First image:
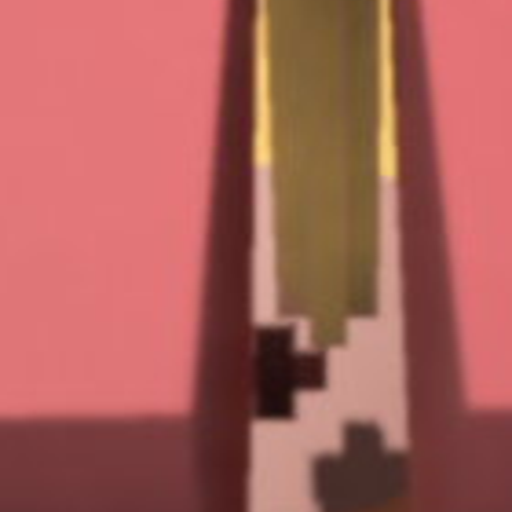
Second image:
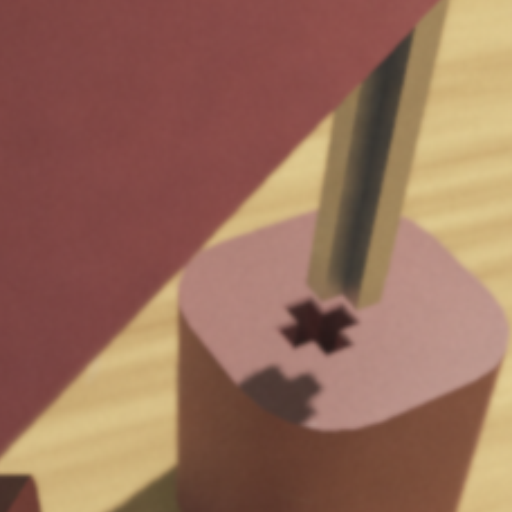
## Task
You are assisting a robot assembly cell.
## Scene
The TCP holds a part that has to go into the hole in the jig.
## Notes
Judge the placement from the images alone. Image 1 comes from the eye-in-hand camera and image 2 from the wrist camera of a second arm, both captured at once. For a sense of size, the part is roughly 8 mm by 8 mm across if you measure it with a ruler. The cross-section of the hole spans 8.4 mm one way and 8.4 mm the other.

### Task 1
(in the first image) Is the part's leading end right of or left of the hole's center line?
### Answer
Right
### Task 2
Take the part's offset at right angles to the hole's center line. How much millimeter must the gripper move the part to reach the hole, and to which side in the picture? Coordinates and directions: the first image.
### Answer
4.6 mm to the left
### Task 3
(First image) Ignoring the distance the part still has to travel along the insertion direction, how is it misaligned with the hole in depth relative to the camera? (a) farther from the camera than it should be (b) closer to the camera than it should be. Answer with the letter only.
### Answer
b
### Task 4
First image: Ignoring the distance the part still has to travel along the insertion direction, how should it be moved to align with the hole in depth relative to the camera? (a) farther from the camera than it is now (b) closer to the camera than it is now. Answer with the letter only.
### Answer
a
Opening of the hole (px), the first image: x=274, y=371
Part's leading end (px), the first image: x=327, y=305
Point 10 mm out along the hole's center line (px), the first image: x=268, y=299
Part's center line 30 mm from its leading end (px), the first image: x=323, y=38
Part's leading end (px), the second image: x=345, y=285
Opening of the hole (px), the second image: x=317, y=325
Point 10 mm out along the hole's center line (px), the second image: x=327, y=256
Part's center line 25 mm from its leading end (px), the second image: x=387, y=70
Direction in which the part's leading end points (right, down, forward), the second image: [-0.14, 0.63, 0.76]
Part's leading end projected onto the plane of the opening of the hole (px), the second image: x=335, y=354
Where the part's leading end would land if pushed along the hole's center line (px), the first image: x=331, y=378
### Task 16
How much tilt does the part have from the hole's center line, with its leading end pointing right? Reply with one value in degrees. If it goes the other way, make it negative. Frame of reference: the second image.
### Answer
-2
